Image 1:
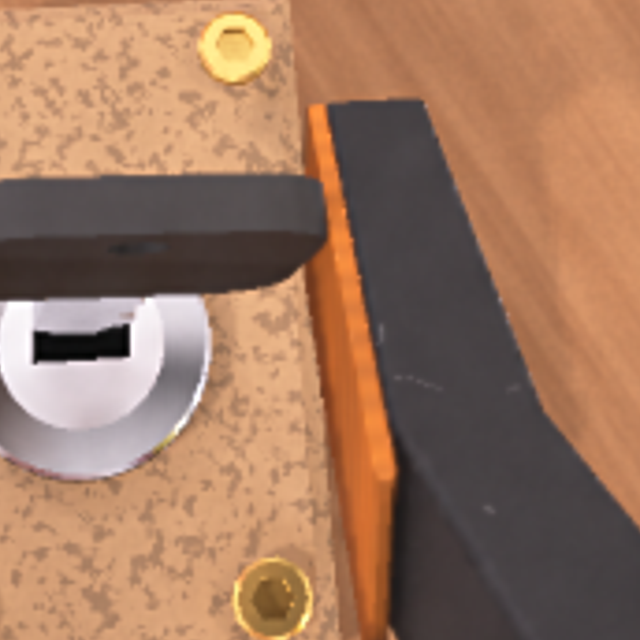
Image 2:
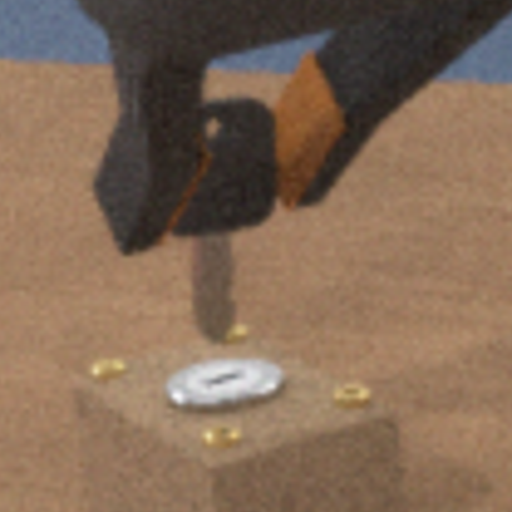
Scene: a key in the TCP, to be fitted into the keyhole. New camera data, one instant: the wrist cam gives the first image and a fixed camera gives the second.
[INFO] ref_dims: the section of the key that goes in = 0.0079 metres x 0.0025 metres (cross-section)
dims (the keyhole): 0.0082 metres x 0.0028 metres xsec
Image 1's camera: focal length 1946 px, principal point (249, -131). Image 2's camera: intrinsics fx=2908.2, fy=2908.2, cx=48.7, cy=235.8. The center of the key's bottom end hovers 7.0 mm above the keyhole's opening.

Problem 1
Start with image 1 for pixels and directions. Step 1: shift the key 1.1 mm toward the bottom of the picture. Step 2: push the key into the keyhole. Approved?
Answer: No. Tilt the key's top 7° left, pivoting on its bottom. Then make that move, and guide it straight in.
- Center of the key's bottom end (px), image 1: (79, 317)
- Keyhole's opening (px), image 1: (80, 343)
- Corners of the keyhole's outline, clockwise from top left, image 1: (30, 329), (129, 323), (130, 357), (31, 364)
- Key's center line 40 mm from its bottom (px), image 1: (137, 219)
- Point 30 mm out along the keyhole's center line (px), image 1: (68, 283)
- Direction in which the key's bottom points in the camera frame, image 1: [-0.17, 0.36, 0.92]
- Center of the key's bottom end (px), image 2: (216, 341)
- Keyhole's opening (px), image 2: (223, 379)
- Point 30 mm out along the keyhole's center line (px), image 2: (202, 223)
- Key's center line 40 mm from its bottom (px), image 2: (212, 127)
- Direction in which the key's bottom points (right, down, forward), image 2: [0.03, 0.97, 0.25]
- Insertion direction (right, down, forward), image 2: [0.14, 0.95, 0.29]
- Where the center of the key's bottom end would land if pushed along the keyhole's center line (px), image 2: (221, 377)
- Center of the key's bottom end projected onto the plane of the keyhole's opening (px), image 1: (81, 329)
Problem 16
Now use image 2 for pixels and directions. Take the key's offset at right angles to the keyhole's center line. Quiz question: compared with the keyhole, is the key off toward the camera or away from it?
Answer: Away from it
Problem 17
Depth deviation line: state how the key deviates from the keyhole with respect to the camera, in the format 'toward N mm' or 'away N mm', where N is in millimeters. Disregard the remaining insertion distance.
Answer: away 1.0 mm
